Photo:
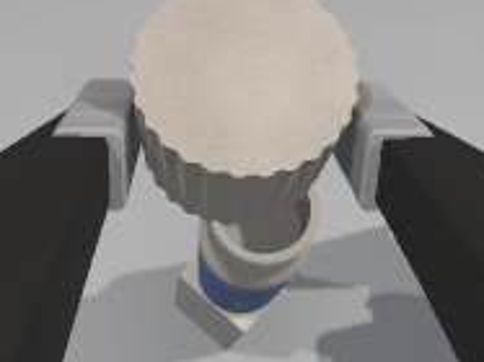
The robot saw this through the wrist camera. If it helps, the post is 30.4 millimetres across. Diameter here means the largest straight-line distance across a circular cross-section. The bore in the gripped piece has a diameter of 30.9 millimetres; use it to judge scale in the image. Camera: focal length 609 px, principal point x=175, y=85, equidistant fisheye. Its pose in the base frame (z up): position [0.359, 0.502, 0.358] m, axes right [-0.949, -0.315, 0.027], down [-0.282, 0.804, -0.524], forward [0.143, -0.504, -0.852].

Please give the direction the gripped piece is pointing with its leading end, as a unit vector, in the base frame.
[-0.03, -0.08, -1.00]

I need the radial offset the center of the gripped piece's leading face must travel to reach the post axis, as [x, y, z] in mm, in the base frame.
[-10.5, -1.1, 0.5]

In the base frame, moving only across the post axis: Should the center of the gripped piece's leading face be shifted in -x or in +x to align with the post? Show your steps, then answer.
Move right ≈ 10.6 mm, along [-1.00, -0.04, 0.04]
Move away from the camera ≈ 0.7 mm, along [0.04, -1.00, 0.08]
x: 10.6 × -1.0 + 0.7 × 0.04 = -10.6 mm
=> -x

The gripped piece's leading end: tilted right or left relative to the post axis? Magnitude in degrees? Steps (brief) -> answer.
Leading end at x=234, y=136
20 mm back along its center line: x=242, y=90
If it were straight, that would be at x=240, y=90
The difference has a component of 1.3 px right
At about 5.9 px/mm, that's 1.3 / 5.9 = 0.2 mm
Its rear end leans asin(0.2 / 20) = 1° that way, so its leading end points left
=> Left, 1°
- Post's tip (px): x=264, y=208
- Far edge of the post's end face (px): x=276, y=158
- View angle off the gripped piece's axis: 23°
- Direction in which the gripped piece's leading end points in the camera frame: [0.02, 0.47, 0.88]
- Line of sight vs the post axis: 17°
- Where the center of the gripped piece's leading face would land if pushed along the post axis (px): x=225, y=201
